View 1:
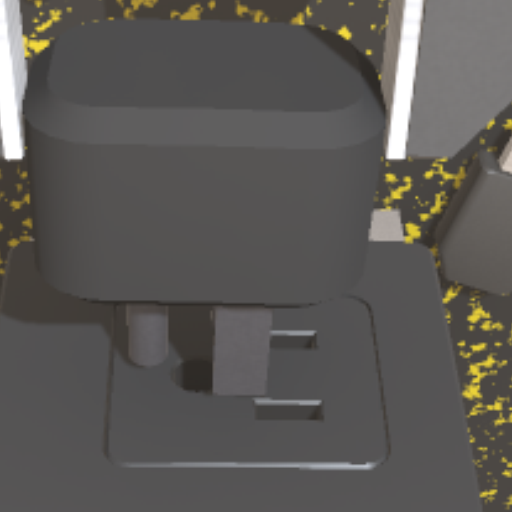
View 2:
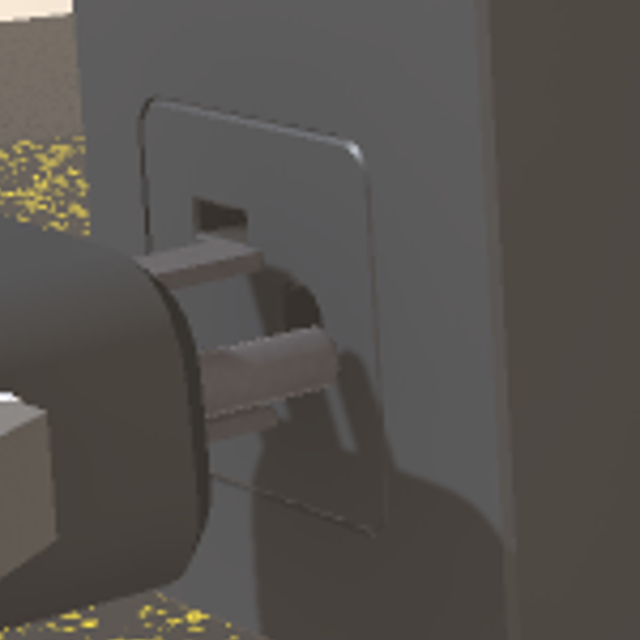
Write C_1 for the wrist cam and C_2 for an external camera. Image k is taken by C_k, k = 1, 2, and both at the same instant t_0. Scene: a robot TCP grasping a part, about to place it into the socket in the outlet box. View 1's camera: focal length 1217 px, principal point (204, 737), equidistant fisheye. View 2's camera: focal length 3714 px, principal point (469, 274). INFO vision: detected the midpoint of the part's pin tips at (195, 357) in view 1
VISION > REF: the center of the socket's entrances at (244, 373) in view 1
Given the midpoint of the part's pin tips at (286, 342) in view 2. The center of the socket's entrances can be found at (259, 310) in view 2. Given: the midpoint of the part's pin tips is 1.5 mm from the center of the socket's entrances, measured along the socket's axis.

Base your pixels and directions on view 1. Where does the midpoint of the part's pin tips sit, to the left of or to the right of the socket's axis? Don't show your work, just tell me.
left
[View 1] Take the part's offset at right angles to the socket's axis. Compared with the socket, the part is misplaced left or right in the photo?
Left
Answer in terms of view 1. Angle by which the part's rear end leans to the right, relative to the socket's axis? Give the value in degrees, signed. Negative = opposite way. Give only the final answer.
2
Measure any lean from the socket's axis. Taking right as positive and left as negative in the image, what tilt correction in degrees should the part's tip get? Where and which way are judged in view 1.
2°
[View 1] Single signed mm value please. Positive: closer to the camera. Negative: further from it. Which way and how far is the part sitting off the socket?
-1
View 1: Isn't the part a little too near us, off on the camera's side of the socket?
No
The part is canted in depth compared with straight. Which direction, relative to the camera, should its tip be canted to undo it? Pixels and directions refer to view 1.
Away from the camera
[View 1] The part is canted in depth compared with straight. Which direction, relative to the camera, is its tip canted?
Toward the camera
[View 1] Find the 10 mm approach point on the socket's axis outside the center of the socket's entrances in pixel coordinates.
(247, 312)
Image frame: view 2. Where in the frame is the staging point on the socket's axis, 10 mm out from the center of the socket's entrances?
(151, 333)
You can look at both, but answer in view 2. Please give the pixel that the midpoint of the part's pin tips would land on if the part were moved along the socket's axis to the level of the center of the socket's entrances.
(301, 339)
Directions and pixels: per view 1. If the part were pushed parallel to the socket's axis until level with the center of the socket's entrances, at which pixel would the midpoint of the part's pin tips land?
(195, 365)
